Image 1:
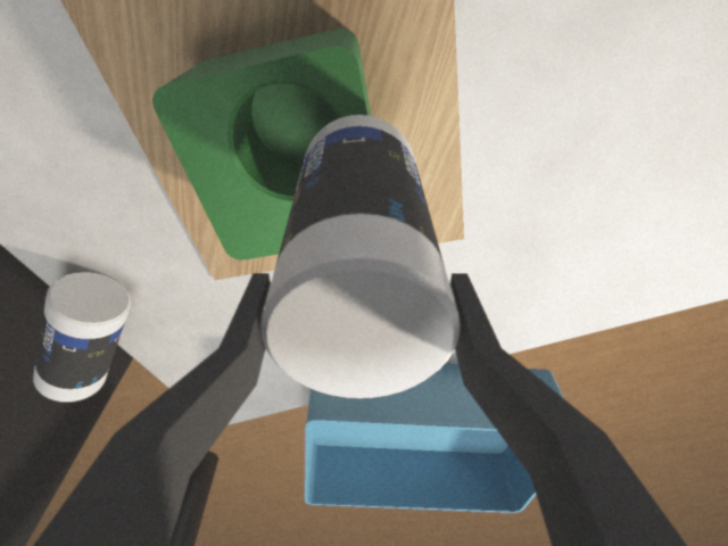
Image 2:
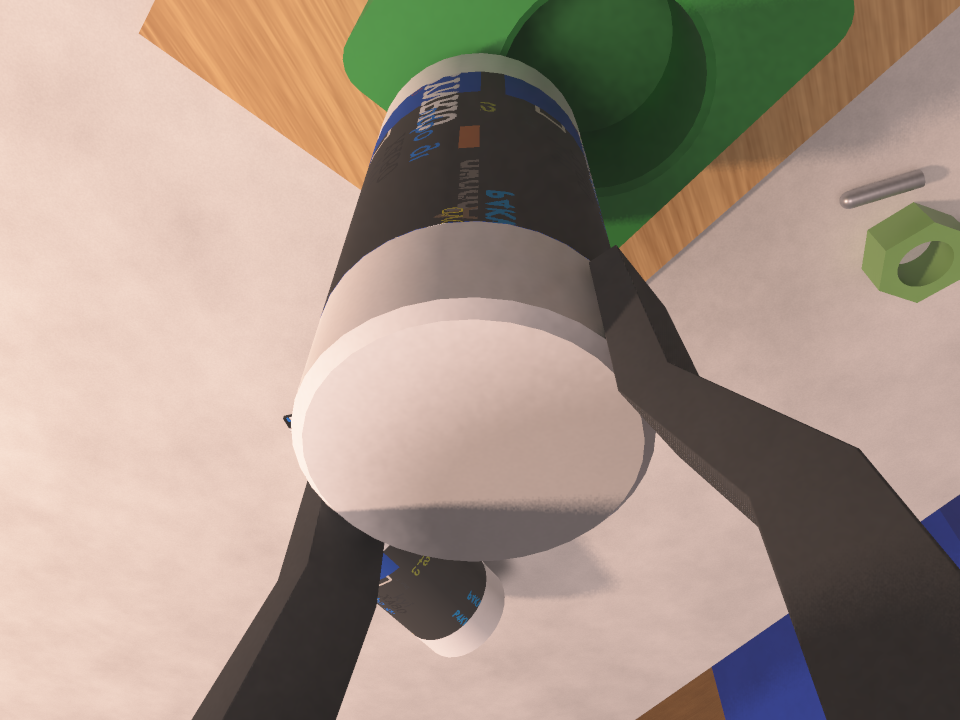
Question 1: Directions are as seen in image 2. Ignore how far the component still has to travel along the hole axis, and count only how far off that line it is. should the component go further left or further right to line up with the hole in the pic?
further right
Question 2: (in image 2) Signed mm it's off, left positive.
35.1 mm
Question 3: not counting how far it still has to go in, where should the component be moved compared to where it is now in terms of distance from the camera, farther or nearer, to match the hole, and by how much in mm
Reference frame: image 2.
nearer, 6.4 mm
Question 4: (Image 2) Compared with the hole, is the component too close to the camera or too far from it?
Too far
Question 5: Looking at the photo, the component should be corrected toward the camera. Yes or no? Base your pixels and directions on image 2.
Yes
